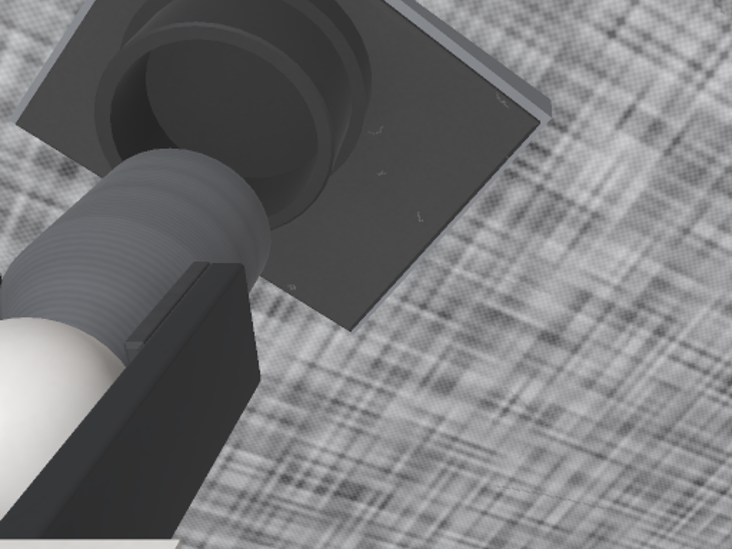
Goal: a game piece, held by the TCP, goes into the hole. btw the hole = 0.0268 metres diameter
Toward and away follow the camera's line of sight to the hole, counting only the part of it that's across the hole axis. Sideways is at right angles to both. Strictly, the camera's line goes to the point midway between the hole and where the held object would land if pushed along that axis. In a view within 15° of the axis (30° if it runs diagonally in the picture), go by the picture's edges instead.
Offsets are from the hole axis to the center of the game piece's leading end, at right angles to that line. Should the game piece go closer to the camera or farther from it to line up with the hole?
Closer
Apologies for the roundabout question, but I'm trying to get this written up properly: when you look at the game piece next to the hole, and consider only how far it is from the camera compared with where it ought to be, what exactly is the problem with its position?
It's too far from the camera
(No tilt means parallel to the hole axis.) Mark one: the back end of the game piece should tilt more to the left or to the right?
right
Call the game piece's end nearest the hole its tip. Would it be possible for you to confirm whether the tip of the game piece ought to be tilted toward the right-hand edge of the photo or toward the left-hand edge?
It ought to be tilted toward the left-hand edge.
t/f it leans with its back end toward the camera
true
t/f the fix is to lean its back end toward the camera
false
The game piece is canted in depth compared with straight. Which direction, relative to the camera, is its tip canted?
Away from the camera
